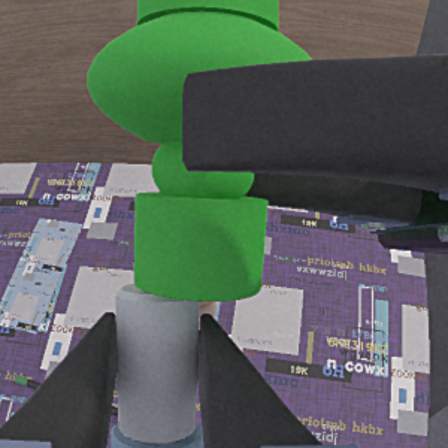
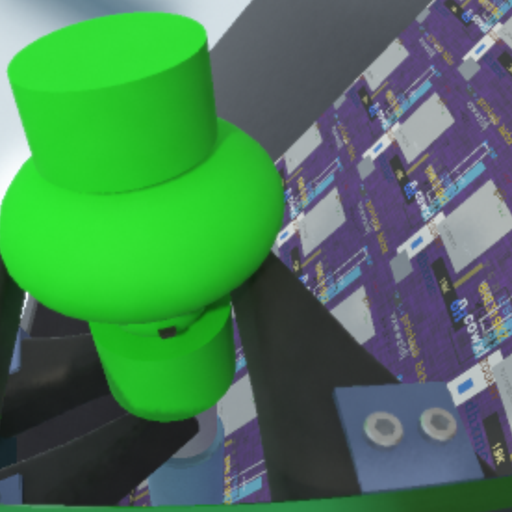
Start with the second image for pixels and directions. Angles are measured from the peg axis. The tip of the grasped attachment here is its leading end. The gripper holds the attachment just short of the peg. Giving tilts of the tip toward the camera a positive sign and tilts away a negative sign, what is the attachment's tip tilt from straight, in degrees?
-1.9°
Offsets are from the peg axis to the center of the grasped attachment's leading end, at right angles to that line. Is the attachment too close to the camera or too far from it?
Too close
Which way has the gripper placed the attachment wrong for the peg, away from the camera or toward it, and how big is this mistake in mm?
Toward the camera, 9.0 mm.
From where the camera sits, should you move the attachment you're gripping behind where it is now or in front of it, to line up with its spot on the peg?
Behind
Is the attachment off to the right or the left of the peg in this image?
The left
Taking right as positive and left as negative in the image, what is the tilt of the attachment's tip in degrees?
3.8°
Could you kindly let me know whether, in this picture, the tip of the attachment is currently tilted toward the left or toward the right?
The tip is tilted toward the right.
